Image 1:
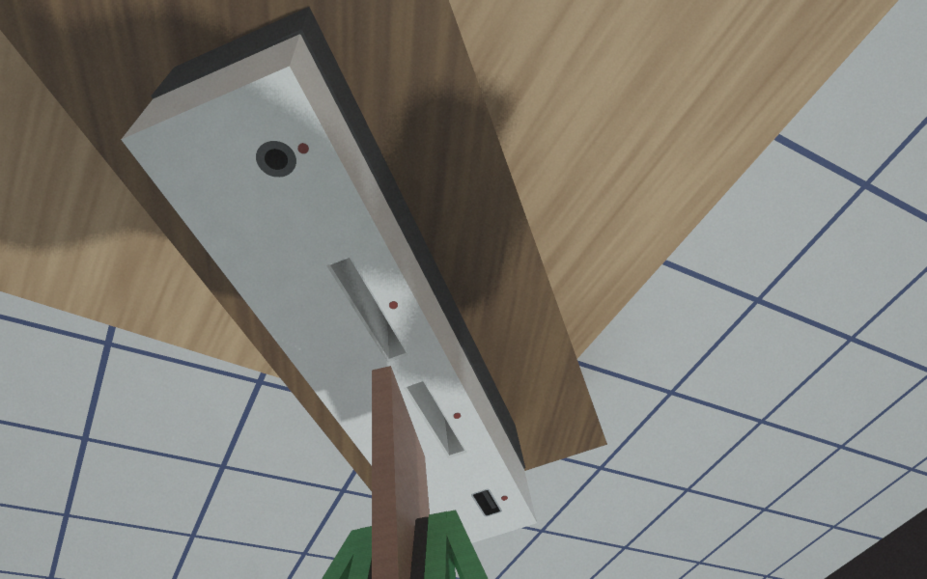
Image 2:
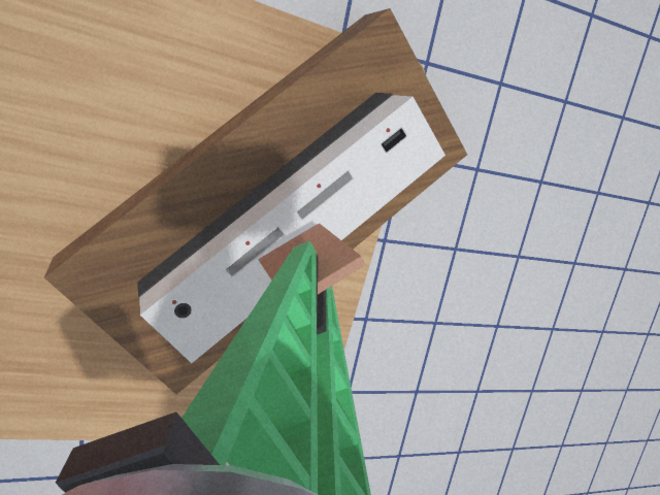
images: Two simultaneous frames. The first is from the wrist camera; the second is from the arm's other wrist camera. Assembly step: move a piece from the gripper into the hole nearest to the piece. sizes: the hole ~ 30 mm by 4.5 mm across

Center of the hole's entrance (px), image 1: [370, 313]
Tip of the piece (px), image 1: [400, 415]
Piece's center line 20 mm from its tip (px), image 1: [403, 496]
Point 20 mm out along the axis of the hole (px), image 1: [370, 376]
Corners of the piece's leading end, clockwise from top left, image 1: [371, 369], [390, 364], [425, 455], [408, 459]
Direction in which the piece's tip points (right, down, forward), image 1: [-0.10, -0.60, 0.80]
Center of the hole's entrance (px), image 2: [255, 252]
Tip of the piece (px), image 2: [290, 244]
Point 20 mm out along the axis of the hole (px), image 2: [265, 266]
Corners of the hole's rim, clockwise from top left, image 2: [225, 270], [278, 227], [284, 234], [232, 277]
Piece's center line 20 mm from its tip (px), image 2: [305, 259]
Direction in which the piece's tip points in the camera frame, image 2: [-0.34, -0.30, 0.89]
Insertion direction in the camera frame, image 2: [-0.34, -0.30, 0.89]
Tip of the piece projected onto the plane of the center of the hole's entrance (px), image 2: [278, 232]
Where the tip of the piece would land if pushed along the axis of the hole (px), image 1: [397, 353]
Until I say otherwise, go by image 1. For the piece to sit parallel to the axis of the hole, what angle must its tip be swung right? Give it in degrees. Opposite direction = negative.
0
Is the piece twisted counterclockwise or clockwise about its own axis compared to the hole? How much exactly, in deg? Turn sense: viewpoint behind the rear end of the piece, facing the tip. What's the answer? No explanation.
9° clockwise
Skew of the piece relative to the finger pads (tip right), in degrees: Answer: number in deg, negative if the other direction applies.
-1
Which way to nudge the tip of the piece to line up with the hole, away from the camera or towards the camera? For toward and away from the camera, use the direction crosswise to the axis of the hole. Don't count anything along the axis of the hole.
Towards
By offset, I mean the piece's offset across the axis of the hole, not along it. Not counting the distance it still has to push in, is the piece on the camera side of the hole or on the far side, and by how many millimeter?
On the far side, 12.5 mm.
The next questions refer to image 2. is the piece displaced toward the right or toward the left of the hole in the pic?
toward the right
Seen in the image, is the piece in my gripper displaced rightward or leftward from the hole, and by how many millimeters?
Rightward, 11.1 mm
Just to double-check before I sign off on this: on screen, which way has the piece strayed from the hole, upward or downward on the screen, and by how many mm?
Upward, 8.2 mm
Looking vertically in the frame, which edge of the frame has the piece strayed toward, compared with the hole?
The top edge
